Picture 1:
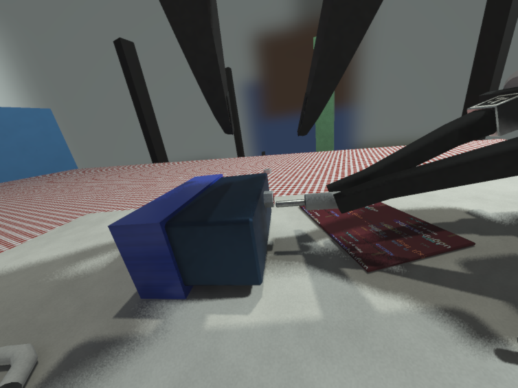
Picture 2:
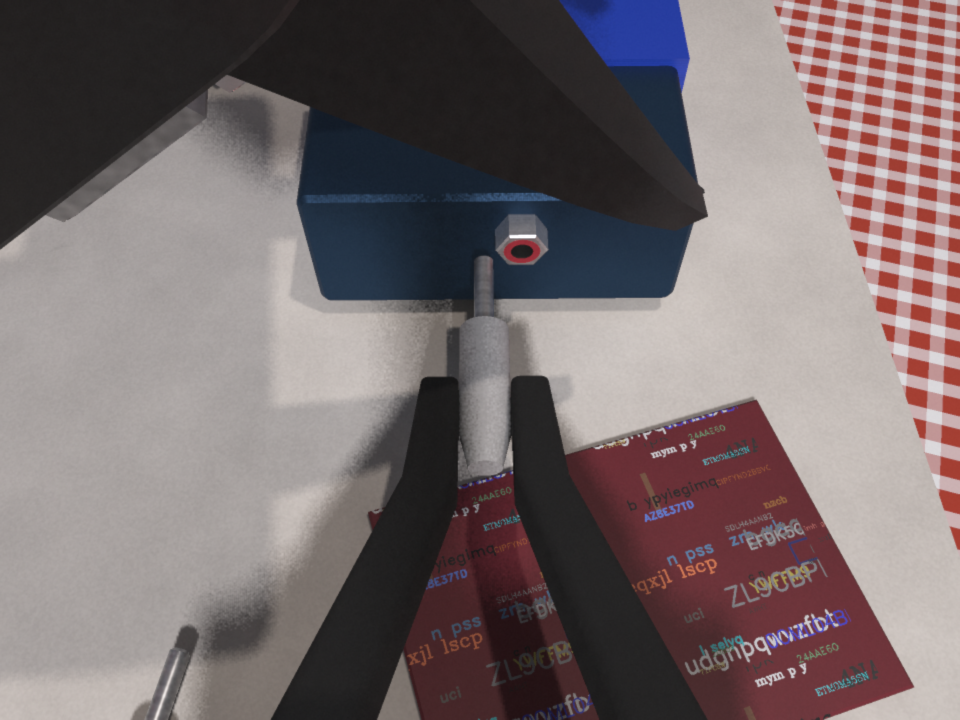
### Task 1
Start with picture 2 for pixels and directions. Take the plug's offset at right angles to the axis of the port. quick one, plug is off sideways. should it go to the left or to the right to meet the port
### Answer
to the right
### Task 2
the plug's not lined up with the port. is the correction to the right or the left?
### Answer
to the right
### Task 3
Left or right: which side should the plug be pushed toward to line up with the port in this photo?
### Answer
right
